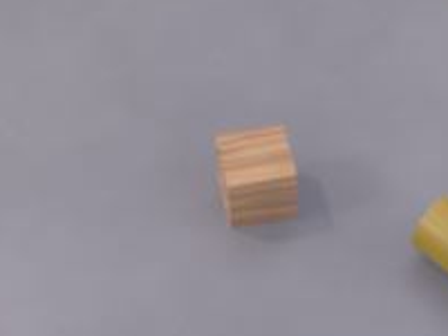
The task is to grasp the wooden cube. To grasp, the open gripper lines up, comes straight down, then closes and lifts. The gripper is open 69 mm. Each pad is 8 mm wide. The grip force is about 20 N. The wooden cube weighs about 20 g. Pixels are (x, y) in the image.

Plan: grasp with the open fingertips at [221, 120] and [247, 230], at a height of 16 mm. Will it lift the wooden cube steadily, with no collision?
Yes.
